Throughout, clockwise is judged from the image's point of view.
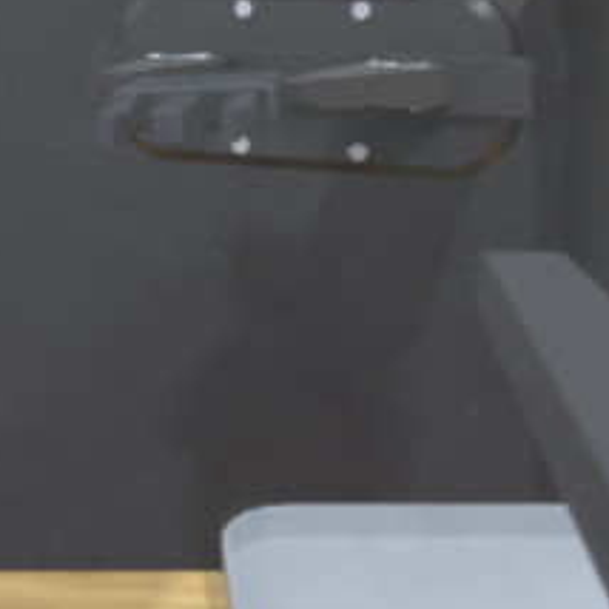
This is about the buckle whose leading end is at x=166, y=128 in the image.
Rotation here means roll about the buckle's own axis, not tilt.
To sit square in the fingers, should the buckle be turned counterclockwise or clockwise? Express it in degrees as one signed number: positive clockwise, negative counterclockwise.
4
